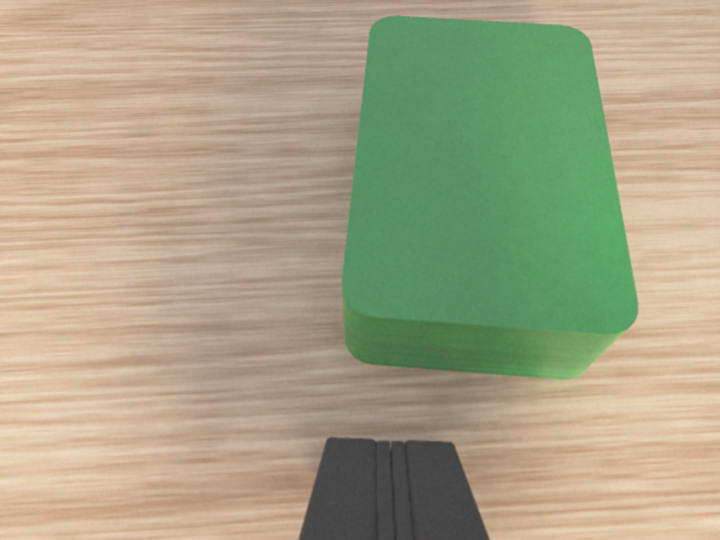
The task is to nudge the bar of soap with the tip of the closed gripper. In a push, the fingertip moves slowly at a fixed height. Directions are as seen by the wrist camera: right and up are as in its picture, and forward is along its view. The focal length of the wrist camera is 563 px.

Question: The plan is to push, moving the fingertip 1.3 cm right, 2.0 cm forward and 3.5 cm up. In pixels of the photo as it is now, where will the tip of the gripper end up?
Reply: (445, 285)

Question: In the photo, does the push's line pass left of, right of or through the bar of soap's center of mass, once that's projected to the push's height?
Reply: Through it

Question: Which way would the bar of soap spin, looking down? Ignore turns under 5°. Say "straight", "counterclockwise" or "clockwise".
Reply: straight
